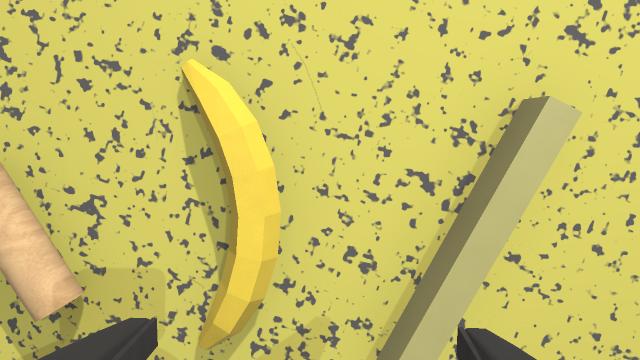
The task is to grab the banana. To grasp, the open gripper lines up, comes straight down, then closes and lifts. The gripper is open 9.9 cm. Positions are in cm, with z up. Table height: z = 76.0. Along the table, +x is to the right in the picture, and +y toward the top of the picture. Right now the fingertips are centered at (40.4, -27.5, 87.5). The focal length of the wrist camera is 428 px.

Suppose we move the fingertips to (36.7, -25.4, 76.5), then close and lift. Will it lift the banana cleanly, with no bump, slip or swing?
Yes
